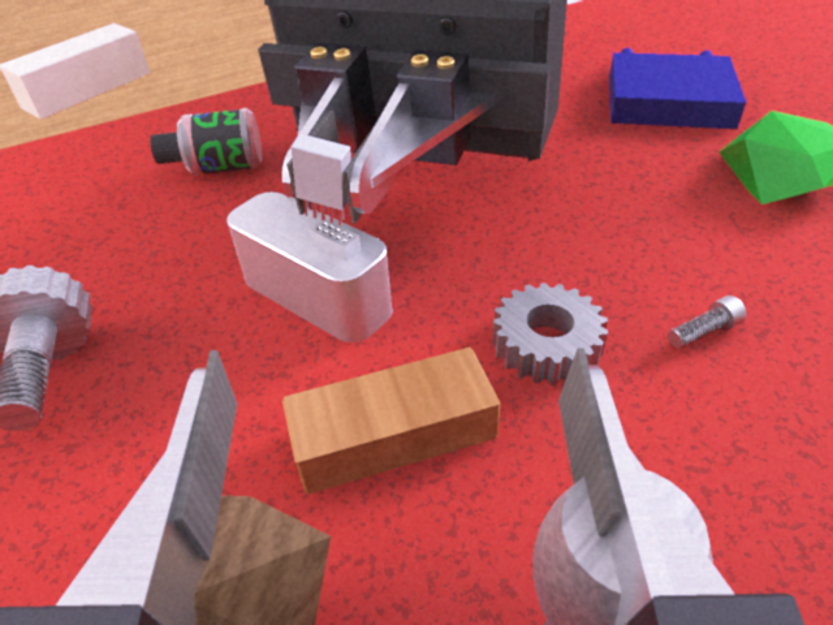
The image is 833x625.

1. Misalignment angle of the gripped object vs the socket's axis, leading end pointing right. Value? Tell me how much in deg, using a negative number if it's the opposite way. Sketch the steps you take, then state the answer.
Leading end at (325, 216)
20 mm back along its center line: (321, 158)
If it were straight, that would be at (314, 154)
The difference has a component of 6.4 px right
At about 3.87 px/mm, that's 6.4 / 3.87 = 1.7 mm
Its top leans asin(1.7 / 20) = 5° that way, so its leading end points left
Answer: -5
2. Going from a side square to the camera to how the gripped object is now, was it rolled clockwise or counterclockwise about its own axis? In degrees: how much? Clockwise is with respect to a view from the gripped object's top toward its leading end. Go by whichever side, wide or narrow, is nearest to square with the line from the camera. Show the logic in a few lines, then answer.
Across its leading end, its midline runs from (307, 211) to (343, 222)
Square to the camera, that would run from (305, 217) to (344, 216)
So it's rolled about 27° clockwise
Answer: Clockwise, 27°
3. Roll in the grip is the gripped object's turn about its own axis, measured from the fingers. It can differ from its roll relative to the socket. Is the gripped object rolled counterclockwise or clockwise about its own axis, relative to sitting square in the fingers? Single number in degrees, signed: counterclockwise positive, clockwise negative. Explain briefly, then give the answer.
Across its leading end, its midline runs from (307, 211) to (343, 222)
Square in the fingers, that would run from (307, 211) to (343, 222)
So it's rolled about 0°
Answer: 0
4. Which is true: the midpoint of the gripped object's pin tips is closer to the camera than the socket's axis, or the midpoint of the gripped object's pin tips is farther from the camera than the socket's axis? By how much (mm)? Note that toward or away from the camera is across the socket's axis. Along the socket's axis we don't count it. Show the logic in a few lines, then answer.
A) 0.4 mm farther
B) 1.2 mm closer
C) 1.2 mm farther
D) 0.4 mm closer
Leading end at (325, 216), socket at (334, 232)
Gap along the axis ≈ 6.7 mm
Pushed straight in, it lands at (328, 235)
Its miss has a component of 2.4 px closer to the camera
Scale that way ≈ 2.07 px/mm
Offset = 2.4 / 2.07 = 1.2 mm
Answer: B
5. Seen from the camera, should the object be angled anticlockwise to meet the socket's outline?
No
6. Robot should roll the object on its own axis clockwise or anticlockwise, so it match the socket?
clockwise
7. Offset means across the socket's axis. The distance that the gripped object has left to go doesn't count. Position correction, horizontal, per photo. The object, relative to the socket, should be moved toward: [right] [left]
Right
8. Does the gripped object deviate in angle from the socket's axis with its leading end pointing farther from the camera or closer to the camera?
Farther
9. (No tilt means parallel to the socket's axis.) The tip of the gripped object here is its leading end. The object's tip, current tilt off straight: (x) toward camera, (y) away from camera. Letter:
y
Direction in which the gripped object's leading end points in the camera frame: [-0.06, 0.64, 0.77]
